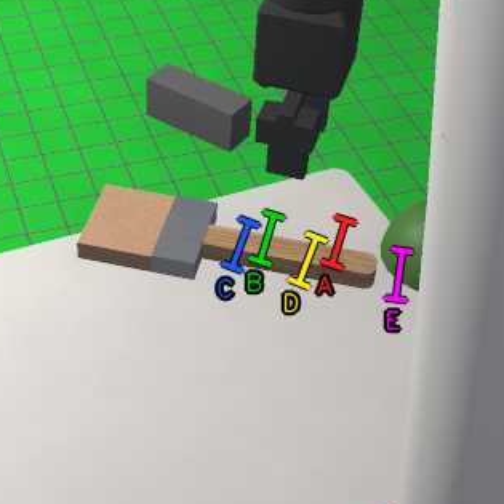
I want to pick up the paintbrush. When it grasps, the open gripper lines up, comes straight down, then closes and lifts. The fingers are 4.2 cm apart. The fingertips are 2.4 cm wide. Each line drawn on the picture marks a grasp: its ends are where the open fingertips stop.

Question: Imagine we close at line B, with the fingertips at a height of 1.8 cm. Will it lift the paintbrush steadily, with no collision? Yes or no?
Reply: No
